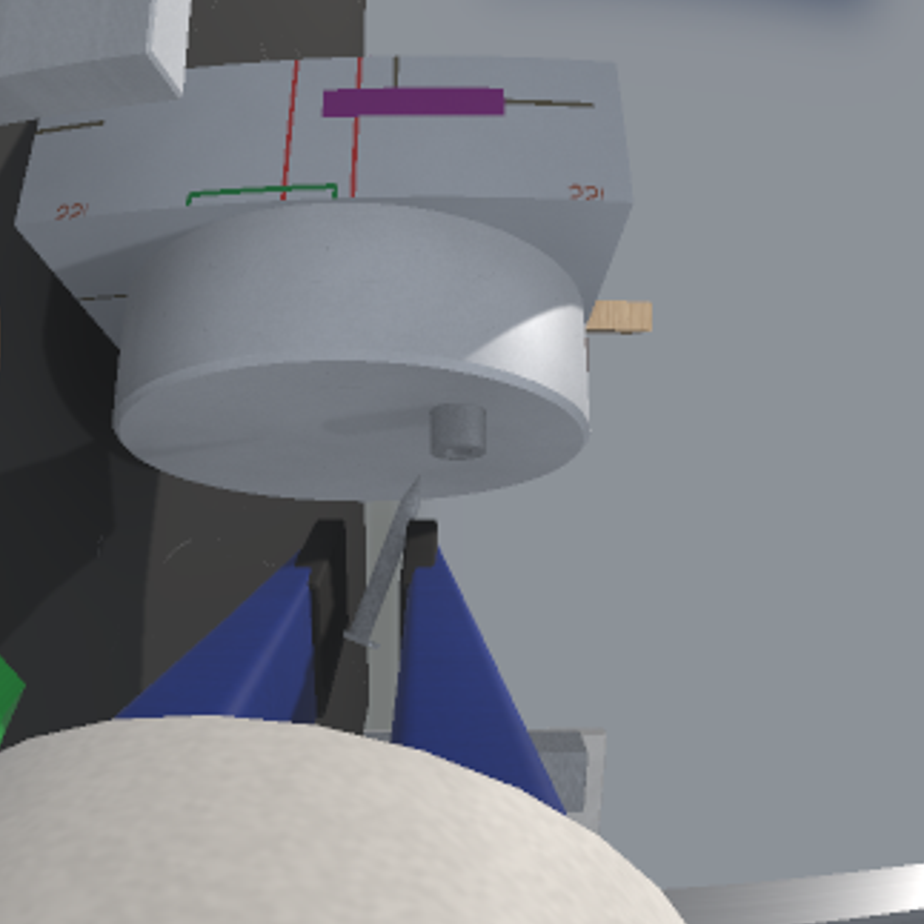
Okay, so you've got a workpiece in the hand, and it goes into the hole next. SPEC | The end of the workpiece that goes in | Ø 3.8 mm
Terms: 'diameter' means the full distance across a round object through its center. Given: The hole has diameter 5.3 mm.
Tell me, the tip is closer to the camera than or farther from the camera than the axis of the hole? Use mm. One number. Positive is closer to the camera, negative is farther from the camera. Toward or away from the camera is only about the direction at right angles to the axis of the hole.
-2.3
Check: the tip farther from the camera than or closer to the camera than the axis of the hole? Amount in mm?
2.3 mm farther
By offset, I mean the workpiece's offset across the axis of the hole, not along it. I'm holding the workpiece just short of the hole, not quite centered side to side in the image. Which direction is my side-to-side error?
Leftward.
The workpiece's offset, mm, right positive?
-6.7 mm
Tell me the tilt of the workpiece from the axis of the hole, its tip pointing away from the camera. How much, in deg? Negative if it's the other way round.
0
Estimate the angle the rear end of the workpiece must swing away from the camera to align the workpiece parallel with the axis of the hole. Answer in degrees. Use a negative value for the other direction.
0
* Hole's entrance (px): (458, 452)
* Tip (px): (421, 475)
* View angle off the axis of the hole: 74°
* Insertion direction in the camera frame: [0.00, -0.99, 0.15]
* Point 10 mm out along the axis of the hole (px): (458, 505)
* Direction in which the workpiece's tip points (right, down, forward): [0.35, -0.93, 0.13]
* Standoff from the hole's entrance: 3.7 mm
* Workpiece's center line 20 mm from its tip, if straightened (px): (420, 583)
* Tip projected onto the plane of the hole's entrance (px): (421, 455)
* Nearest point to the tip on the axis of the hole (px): (458, 471)
